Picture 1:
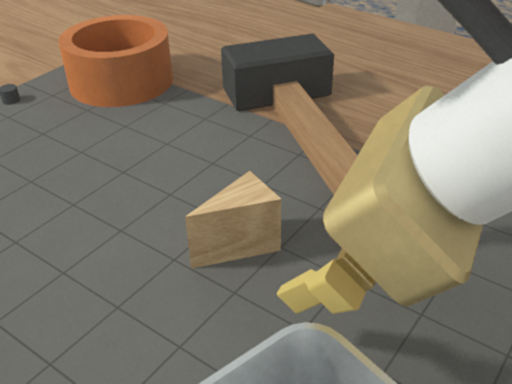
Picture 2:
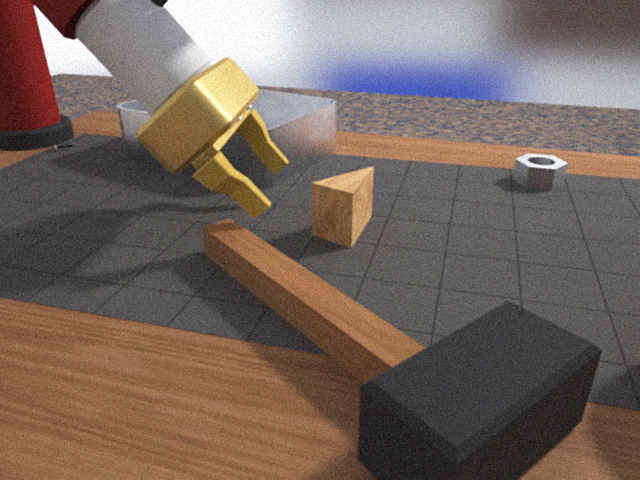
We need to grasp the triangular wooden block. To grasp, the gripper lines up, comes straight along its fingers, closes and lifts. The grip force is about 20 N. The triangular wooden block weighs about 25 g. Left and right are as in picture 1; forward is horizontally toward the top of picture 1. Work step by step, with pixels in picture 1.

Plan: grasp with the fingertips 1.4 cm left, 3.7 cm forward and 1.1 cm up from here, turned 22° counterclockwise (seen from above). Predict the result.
Open fingertips: [292, 237] and [293, 157]
Their height above the table: 4.1 cm
Way in: clear.
Between the pads: nothing. They close 0.4 cm short of it.
Answer: The fingers miss it, and close on air.
